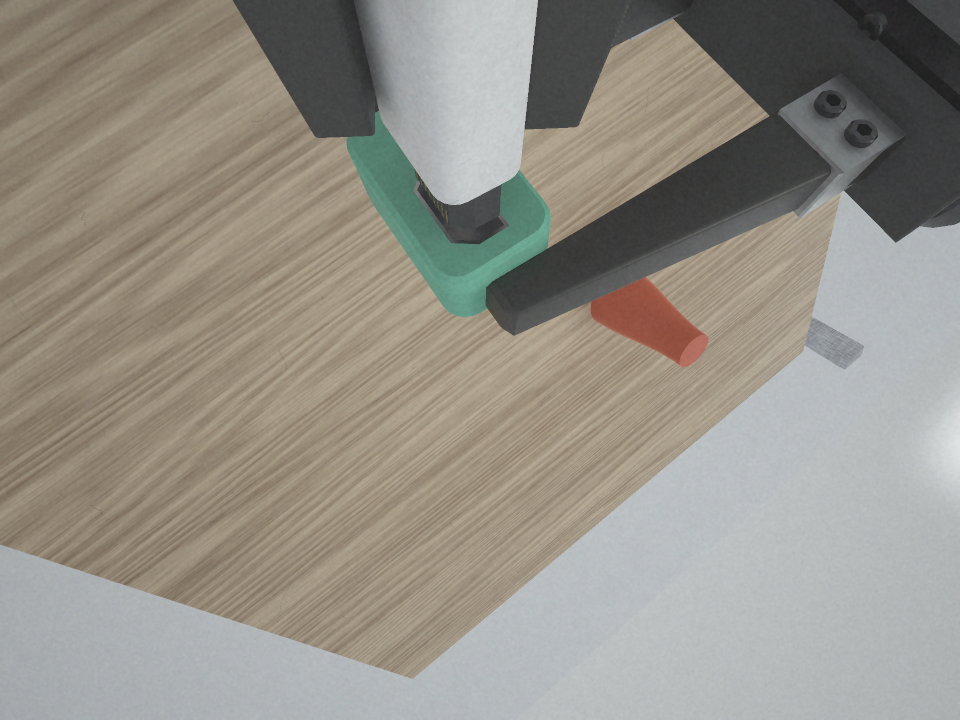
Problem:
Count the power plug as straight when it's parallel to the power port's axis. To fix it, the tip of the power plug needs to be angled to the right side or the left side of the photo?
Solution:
It needs to be angled to the right side.

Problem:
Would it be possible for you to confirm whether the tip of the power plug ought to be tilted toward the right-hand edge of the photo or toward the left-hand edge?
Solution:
It ought to be tilted toward the right-hand edge.

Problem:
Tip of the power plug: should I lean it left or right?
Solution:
Right.

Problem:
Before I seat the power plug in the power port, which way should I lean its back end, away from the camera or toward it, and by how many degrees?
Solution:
Toward the camera, by 2 degrees.

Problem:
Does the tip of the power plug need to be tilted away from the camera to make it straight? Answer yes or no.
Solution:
yes

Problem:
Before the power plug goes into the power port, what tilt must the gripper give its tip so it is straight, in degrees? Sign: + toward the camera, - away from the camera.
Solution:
-2°
